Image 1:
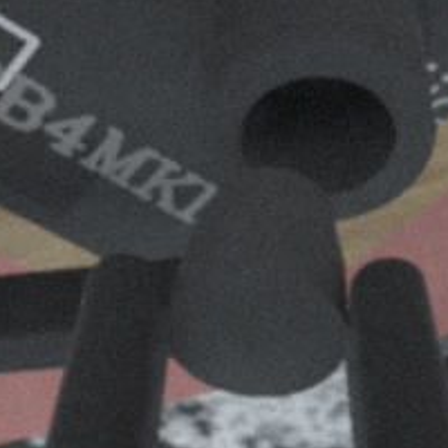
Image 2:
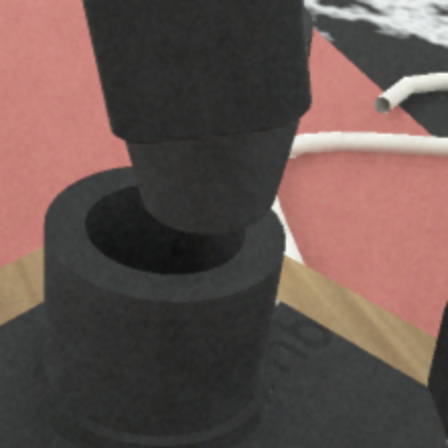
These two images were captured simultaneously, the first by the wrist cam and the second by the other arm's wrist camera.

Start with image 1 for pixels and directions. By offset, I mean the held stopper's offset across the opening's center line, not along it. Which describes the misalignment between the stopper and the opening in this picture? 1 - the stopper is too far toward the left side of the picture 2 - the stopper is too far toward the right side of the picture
1

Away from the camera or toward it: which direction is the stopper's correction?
Toward the camera.

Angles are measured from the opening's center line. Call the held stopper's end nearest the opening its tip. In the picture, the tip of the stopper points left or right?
right

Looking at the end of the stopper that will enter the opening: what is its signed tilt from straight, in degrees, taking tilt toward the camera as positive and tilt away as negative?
-6°
